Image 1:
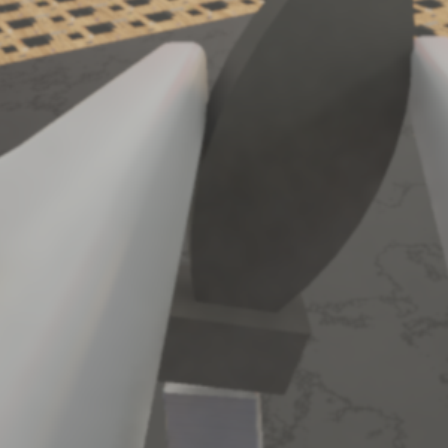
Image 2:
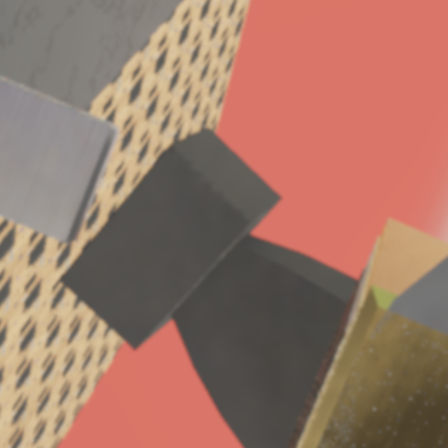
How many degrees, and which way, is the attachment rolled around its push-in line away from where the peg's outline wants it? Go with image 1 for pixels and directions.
19° counterclockwise.
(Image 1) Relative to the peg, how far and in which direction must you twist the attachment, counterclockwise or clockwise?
Twist it 19° clockwise.
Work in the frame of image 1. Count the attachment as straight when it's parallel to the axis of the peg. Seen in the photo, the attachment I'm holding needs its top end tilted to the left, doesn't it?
Yes
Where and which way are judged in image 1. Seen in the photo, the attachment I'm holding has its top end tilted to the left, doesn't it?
No
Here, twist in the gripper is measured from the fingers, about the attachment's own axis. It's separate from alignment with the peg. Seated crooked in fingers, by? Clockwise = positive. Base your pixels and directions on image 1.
-12°
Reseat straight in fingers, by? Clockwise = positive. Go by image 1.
+12°
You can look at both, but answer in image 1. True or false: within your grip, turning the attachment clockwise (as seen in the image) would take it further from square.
False
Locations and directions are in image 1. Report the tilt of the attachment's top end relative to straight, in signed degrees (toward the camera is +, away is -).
+6°
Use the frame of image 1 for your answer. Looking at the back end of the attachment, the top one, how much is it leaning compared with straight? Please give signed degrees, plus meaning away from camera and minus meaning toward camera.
-6°
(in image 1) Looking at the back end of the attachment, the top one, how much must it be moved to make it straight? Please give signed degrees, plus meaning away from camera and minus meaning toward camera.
+6°
